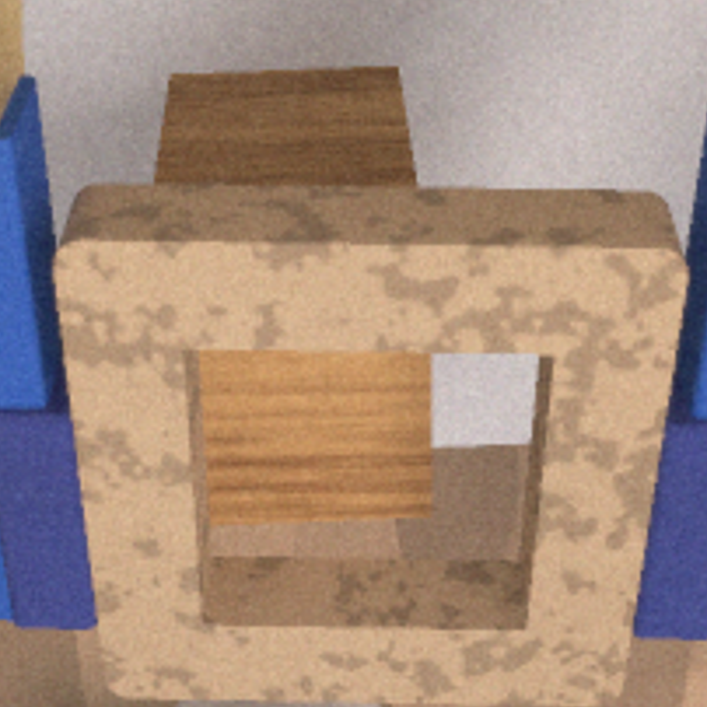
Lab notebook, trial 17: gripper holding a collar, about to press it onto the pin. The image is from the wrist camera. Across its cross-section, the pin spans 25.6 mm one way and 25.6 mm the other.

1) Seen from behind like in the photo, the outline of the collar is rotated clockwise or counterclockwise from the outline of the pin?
clockwise
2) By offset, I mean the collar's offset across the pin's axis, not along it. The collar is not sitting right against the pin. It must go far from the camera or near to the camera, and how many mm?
Far from the camera, by 0.8 mm.
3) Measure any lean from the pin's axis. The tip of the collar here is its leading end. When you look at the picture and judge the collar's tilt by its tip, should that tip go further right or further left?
The tip should go further left.
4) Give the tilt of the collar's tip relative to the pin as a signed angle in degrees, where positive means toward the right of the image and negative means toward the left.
+3°
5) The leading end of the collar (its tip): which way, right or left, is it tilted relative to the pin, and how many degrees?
Right, 3°
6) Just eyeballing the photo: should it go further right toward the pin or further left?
It should go further left.
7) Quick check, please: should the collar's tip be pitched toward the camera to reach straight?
No
